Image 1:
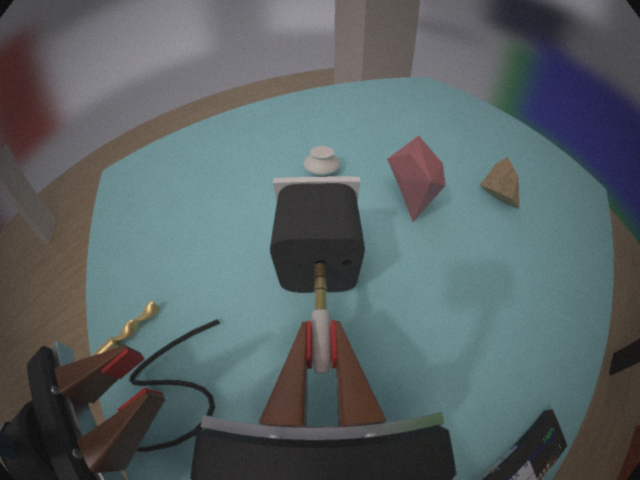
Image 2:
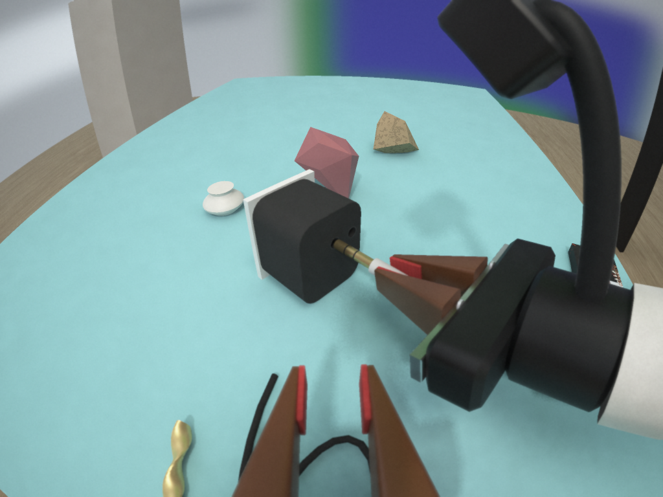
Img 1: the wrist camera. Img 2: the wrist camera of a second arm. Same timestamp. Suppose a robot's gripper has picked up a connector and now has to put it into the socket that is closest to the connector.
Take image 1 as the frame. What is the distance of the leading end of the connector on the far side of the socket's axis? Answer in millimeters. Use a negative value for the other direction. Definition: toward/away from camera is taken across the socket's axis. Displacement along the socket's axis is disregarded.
-1
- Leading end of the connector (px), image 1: x=320, y=264
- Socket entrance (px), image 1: x=320, y=263
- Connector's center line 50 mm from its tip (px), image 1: x=321, y=350
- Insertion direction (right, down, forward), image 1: [-0.01, -0.78, 0.62]
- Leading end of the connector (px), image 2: x=336, y=243
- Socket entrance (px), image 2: x=334, y=243
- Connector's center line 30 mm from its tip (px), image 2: x=373, y=265
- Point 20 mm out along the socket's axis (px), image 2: x=359, y=257
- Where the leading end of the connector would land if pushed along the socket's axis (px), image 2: x=334, y=242
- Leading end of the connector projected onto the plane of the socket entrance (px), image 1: x=320, y=262
